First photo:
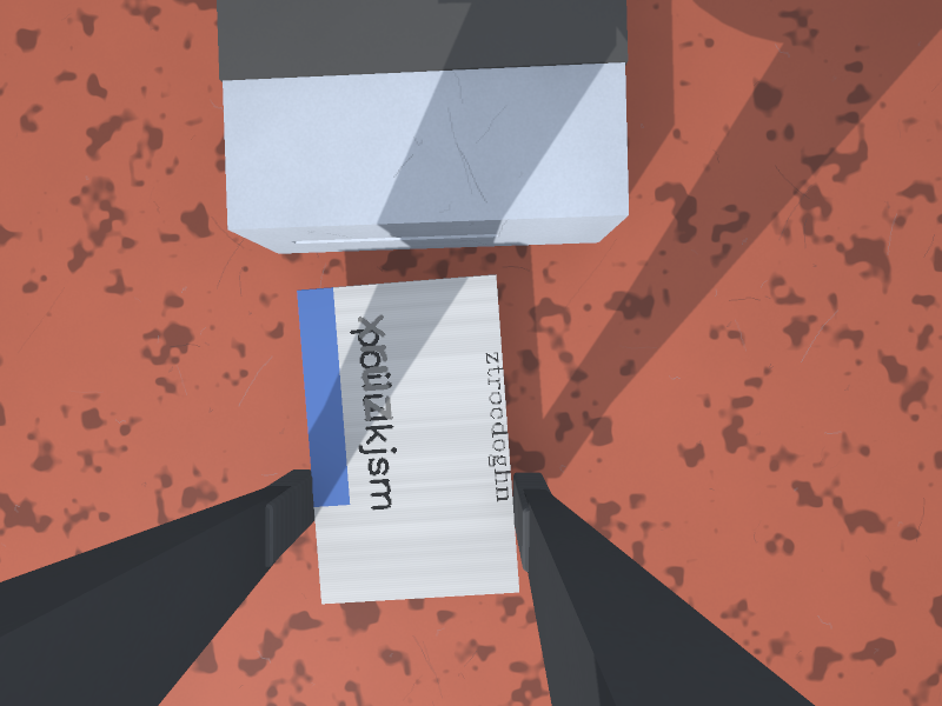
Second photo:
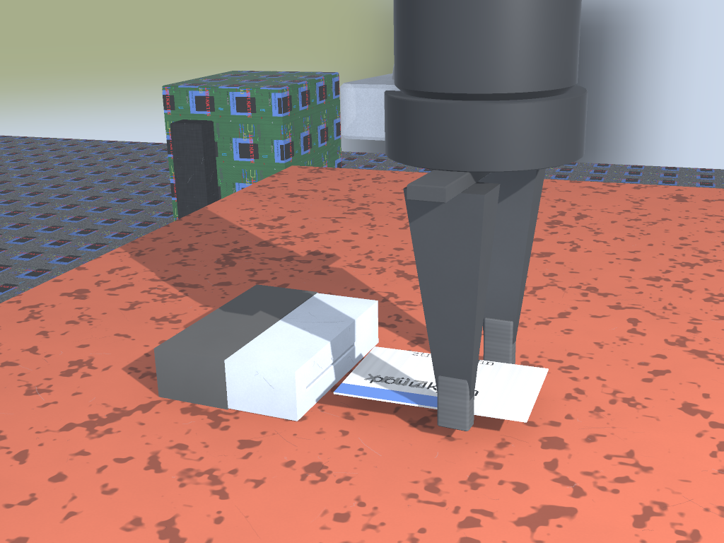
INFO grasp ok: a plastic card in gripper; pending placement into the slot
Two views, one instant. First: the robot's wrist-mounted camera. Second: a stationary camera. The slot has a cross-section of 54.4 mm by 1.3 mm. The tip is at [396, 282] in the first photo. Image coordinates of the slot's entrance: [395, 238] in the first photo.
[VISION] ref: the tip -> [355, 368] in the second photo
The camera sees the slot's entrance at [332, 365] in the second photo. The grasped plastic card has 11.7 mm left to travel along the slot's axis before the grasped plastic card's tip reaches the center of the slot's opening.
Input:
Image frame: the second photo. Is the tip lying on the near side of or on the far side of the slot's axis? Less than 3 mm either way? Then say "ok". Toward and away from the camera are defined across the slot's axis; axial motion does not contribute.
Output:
ok
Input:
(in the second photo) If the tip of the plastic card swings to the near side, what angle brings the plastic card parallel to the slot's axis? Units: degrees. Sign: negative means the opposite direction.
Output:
-2
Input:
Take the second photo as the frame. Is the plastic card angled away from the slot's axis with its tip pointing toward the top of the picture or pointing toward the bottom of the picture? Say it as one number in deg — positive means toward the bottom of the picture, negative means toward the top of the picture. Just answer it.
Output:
1
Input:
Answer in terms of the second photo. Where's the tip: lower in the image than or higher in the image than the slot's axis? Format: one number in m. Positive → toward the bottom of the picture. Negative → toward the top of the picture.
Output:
0.000
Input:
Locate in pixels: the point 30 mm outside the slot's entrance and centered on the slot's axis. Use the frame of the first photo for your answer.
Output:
[398, 350]
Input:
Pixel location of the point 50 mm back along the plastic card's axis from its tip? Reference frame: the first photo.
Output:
[410, 466]
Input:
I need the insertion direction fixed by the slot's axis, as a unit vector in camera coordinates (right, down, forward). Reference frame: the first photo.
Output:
[-0.03, -1.00, -0.01]
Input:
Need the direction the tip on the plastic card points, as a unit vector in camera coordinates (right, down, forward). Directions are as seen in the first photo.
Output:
[-0.07, -1.00, -0.01]
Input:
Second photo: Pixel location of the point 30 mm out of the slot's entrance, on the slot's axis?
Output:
[391, 374]
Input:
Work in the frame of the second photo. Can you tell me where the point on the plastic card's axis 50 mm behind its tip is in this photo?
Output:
[458, 383]
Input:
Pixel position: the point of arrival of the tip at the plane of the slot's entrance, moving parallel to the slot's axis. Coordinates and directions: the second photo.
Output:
[332, 365]
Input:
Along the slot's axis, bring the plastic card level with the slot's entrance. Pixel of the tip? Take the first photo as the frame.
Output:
[394, 238]
